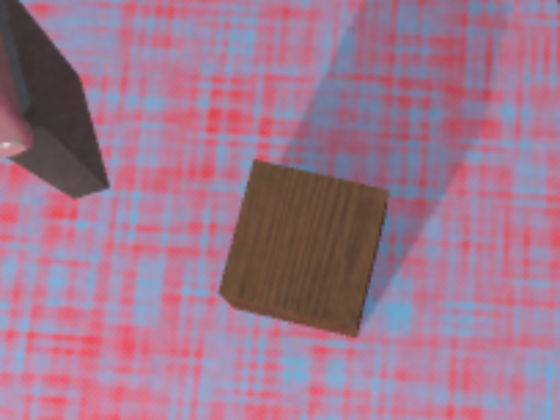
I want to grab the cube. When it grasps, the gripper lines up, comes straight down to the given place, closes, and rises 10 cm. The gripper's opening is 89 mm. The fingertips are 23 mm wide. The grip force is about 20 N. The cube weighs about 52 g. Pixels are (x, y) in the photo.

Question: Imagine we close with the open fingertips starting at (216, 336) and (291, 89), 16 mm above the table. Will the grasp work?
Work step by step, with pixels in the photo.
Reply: Way in: clear.
The fingers overlap it by 28 mm from their tips.
Width at the pads: 44 mm
Once gripped, the pads press on it head-on.
Weight: about 52 g
Center of mass: (307, 252), 19 mm horizontally from the middle of where it's gripped
The pads can hold that.
Answer: Yes.
